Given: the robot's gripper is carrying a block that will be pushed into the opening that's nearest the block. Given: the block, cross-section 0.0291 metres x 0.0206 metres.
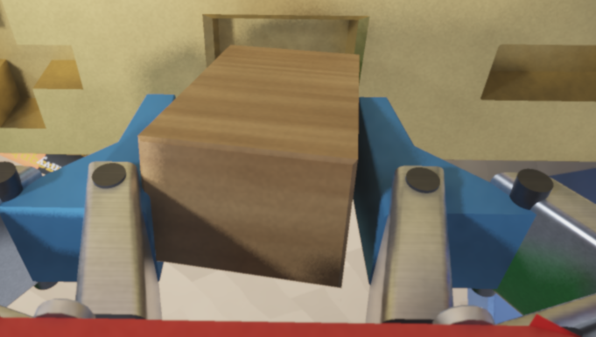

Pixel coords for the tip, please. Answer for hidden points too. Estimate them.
(291, 92)

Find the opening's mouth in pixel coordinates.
(283, 70)

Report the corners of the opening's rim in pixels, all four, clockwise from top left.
(211, 22), (359, 23), (347, 113), (217, 111)

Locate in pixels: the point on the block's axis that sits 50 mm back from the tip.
(246, 204)

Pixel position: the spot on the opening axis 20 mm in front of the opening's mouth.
(285, 120)

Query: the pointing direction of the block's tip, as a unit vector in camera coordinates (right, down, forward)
[0.18, -0.40, 0.90]

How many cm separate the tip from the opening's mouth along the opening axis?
0.91 cm

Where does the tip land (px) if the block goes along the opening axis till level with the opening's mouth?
(290, 71)

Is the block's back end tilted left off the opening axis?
Yes

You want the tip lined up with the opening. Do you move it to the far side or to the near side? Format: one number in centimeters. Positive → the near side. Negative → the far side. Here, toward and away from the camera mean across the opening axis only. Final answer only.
0.04

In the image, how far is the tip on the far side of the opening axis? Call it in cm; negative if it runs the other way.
0.04

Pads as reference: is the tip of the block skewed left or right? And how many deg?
Right, 9.7°

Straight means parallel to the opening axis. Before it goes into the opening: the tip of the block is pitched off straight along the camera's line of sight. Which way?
Away from the lens

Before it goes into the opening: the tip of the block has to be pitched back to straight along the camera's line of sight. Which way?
Toward the lens
